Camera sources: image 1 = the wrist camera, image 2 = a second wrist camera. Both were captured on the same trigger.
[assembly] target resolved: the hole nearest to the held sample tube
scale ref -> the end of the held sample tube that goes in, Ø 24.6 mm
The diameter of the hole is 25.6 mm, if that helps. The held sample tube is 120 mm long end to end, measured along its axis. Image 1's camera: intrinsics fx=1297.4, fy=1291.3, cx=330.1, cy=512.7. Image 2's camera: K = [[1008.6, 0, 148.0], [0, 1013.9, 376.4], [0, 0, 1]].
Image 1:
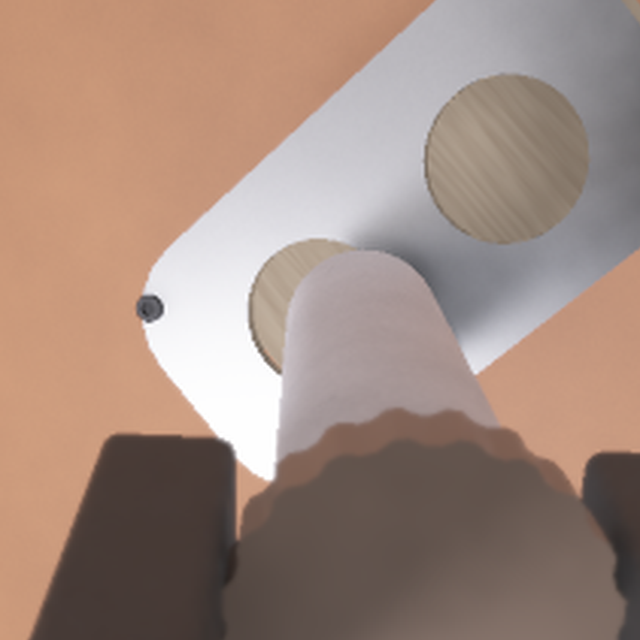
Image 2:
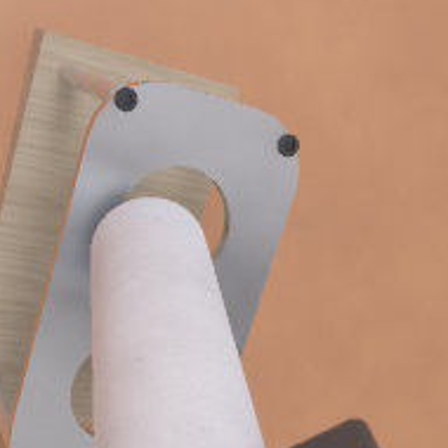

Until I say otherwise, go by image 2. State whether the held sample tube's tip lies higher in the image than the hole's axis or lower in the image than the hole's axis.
lower
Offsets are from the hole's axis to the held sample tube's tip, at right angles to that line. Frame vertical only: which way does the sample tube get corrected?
Toward the top
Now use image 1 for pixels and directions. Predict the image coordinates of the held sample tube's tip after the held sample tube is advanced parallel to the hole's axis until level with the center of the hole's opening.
x=368, y=321
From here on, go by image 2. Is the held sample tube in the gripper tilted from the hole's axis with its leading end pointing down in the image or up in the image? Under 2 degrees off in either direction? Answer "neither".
up
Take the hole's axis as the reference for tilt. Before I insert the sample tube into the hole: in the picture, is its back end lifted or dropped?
Dropped
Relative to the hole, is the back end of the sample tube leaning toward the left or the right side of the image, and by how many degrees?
Toward the left side, 13 degrees
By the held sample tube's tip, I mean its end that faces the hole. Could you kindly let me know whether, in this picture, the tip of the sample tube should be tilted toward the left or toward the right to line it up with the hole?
The tip should be tilted toward the left.
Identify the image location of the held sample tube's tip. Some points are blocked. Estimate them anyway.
x=148, y=251
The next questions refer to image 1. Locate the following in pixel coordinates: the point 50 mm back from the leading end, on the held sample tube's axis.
x=377, y=402
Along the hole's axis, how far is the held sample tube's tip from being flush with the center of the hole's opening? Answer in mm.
4.1 mm
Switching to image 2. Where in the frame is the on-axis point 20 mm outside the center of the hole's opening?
x=205, y=250
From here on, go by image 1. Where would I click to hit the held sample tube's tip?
x=362, y=325
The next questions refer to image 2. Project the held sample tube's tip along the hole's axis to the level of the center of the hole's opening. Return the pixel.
x=142, y=246
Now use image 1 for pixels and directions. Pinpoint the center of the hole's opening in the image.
x=320, y=316
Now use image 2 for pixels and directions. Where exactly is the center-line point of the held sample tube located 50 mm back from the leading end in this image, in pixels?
x=165, y=365
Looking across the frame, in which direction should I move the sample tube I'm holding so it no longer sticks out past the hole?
To the right.
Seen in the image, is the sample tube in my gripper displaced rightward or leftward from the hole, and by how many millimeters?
Leftward, 7.1 mm
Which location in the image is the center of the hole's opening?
x=174, y=226
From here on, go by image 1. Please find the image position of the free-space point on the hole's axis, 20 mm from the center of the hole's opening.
x=287, y=337
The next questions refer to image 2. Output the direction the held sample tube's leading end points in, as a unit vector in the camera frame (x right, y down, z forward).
[-0.06, -0.49, 0.87]
